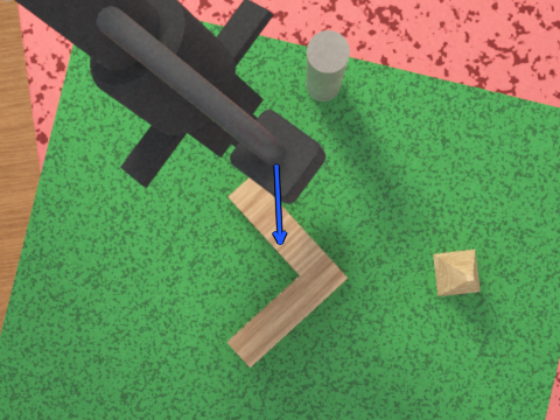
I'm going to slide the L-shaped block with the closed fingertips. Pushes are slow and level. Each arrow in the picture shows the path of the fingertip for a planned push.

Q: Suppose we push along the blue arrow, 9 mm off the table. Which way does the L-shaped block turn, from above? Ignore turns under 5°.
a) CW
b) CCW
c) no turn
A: b
